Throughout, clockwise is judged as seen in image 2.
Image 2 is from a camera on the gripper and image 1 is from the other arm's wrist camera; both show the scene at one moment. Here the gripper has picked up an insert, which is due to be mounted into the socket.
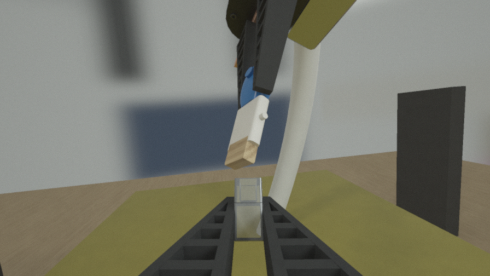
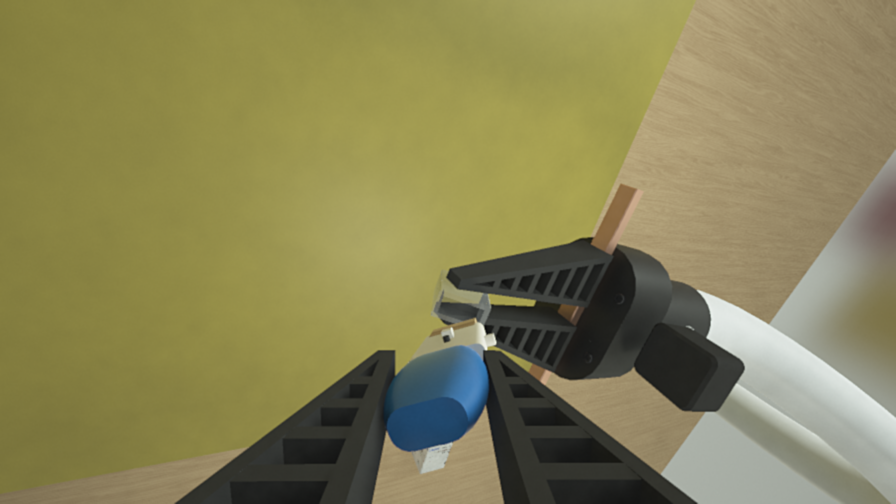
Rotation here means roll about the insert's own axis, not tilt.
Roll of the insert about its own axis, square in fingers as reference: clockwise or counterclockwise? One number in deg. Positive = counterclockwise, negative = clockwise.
17
